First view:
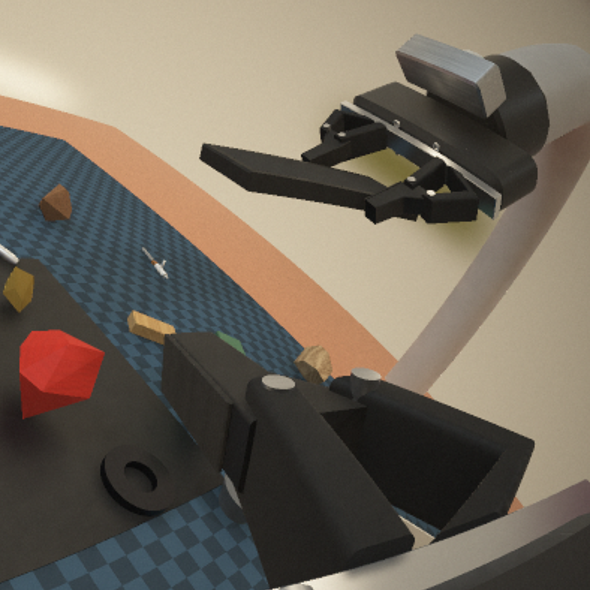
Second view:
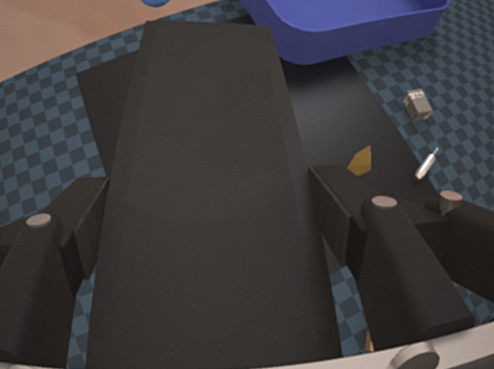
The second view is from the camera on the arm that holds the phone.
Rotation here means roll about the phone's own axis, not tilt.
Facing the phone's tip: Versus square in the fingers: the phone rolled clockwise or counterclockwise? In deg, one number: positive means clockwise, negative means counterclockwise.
-5
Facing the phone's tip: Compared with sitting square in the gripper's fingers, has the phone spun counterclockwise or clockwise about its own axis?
Counterclockwise
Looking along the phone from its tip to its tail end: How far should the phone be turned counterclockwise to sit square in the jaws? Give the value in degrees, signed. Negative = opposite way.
-5
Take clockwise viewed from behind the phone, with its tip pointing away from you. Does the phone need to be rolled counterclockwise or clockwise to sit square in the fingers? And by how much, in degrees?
Counterclockwise, 5°
